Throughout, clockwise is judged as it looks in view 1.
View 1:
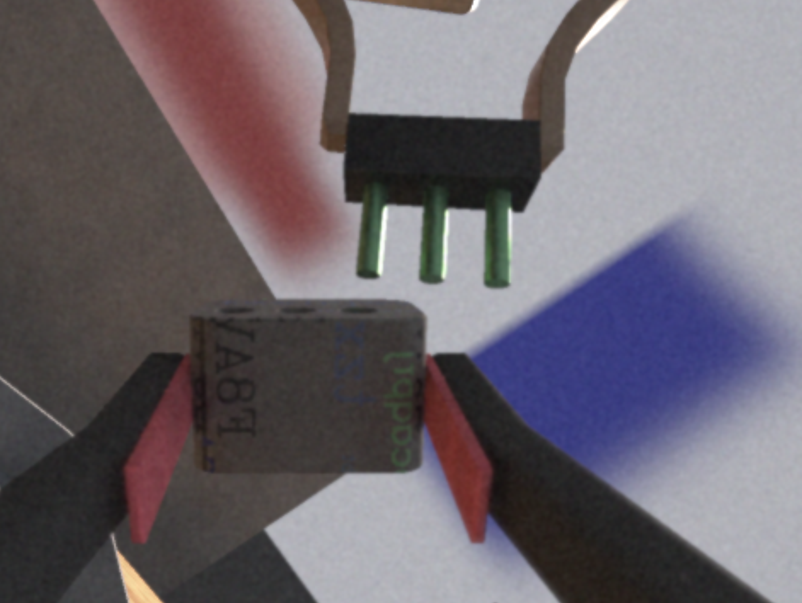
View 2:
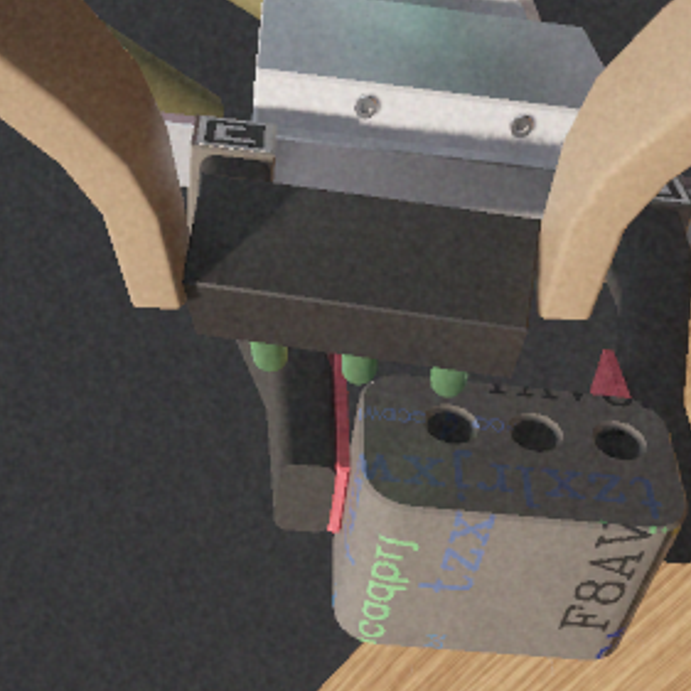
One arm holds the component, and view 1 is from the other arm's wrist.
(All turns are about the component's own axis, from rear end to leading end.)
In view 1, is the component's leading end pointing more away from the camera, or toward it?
toward
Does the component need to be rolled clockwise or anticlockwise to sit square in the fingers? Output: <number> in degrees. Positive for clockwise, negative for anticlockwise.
7
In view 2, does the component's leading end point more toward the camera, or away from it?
away
